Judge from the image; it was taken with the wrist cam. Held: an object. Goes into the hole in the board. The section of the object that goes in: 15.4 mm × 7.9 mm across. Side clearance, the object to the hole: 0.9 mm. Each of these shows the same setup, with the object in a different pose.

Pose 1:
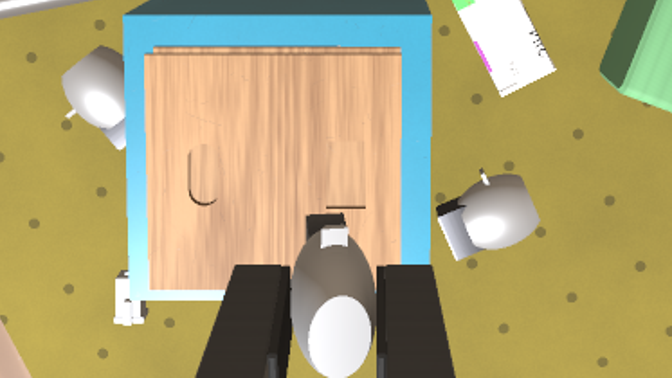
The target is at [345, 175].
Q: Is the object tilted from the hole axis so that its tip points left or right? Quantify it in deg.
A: Left, 10°
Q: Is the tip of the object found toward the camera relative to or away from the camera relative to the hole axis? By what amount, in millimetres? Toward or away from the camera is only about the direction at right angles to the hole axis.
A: Away, 4 mm
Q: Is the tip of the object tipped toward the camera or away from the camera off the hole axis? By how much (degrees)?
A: Toward, 1°
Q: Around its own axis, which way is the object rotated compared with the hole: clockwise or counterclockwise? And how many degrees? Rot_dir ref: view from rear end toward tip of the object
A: Clockwise, 1°
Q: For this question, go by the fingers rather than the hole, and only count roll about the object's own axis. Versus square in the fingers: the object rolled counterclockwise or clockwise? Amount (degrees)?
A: Clockwise, 1°
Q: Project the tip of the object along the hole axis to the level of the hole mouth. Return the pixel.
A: [331, 189]

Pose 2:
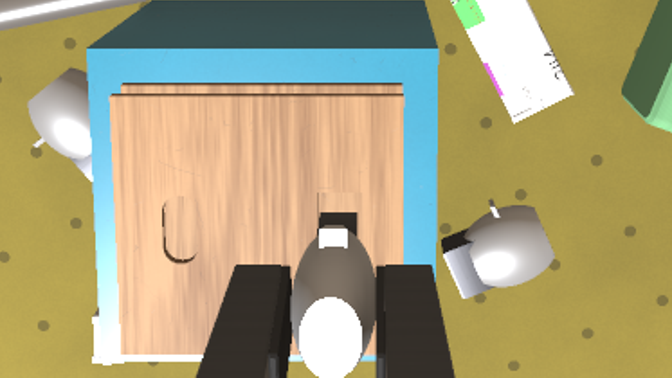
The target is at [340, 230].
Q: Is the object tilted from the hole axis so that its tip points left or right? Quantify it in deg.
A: 0°
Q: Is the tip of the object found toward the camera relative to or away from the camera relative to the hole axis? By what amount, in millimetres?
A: 0 mm
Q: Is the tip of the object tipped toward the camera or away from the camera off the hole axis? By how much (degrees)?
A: 0°
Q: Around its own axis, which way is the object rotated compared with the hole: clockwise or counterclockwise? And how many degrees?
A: 0°
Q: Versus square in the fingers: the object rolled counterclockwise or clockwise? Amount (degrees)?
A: 0°
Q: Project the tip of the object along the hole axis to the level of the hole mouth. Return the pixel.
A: [340, 230]

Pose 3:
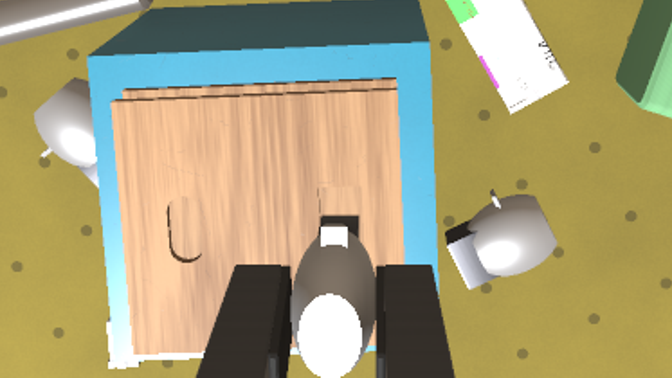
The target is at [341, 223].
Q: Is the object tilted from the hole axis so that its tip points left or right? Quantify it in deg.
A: Right, 1°
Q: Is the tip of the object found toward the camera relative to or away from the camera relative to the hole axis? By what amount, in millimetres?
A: 0 mm
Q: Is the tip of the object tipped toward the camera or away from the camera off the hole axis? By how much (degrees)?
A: Away, 2°
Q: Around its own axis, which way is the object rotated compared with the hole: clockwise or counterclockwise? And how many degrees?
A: Clockwise, 2°
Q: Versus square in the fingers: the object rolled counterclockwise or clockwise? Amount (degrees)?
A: 0°
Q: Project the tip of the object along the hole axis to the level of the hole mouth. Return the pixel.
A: [342, 224]

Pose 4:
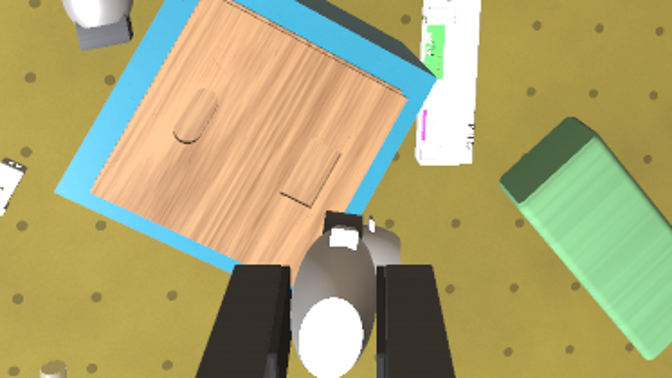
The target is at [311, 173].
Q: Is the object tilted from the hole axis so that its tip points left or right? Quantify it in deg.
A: Right, 11°
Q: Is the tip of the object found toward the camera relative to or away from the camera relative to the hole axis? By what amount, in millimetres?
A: Toward, 3 mm
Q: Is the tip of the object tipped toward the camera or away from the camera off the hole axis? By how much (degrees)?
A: Toward, 1°
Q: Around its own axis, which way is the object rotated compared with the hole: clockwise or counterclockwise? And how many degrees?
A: Counterclockwise, 22°
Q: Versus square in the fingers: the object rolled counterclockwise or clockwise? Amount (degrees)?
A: Clockwise, 9°
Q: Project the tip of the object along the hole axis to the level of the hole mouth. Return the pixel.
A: [317, 161]

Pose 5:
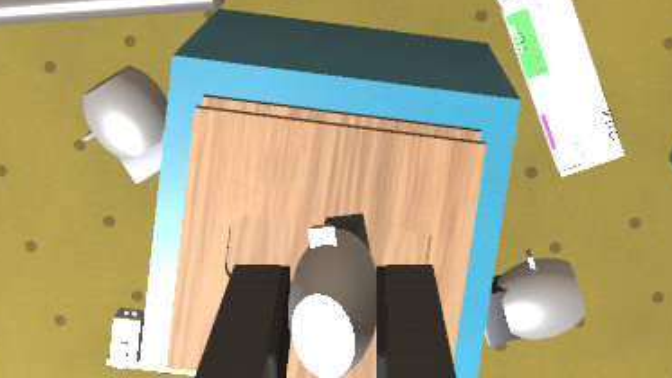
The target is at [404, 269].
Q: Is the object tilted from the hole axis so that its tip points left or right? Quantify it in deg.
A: Right, 8°
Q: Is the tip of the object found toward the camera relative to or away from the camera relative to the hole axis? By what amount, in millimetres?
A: Toward, 8 mm
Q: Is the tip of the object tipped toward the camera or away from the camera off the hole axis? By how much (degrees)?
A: Away, 1°
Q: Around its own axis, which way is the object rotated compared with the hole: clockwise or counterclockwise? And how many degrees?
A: Counterclockwise, 18°
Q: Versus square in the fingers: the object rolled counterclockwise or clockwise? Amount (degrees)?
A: Counterclockwise, 10°
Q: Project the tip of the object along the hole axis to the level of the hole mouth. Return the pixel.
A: [352, 235]
